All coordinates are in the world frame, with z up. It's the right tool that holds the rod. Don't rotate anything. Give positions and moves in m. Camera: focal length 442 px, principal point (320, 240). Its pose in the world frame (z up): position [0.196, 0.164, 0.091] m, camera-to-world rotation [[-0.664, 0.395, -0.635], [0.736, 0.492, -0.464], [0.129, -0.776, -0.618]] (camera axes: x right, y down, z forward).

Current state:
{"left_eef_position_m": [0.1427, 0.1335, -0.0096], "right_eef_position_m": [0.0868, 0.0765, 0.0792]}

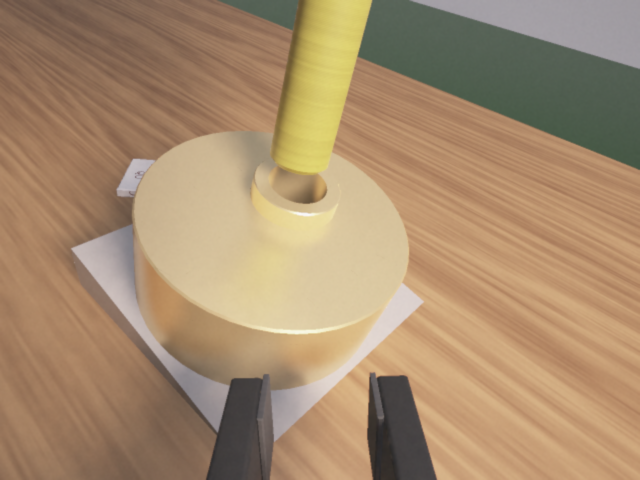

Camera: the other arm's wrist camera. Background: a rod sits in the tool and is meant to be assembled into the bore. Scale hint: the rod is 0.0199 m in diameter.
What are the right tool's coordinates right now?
[0.0868, 0.0765, 0.0792]
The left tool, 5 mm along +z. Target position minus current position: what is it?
[0.0000, 0.0000, 0.0050]
